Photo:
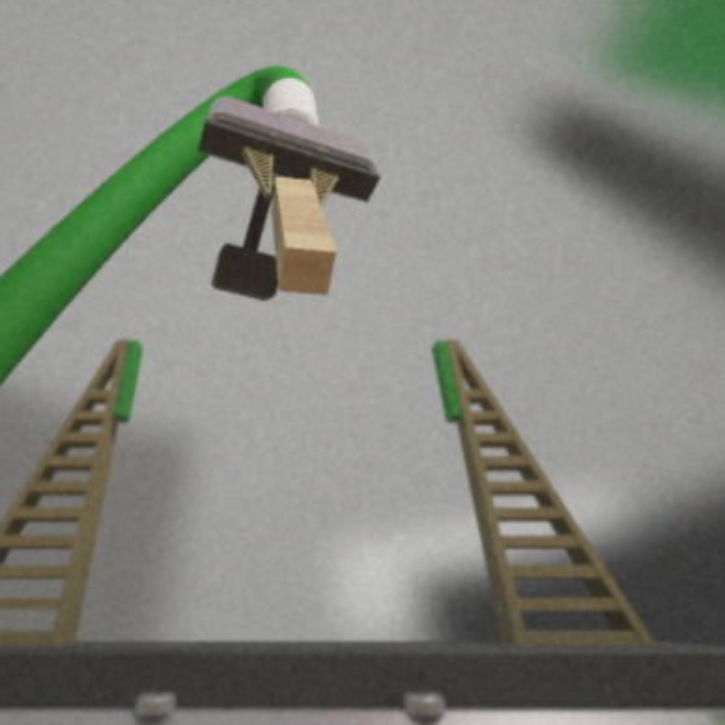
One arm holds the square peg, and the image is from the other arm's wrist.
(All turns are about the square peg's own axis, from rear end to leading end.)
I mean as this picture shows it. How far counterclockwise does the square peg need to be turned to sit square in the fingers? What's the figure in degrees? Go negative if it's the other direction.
-11.2
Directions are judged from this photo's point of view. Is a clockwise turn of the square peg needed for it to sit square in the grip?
Yes
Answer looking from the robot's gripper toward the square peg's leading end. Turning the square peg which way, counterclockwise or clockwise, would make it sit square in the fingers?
Counterclockwise
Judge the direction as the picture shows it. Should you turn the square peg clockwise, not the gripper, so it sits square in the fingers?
Yes
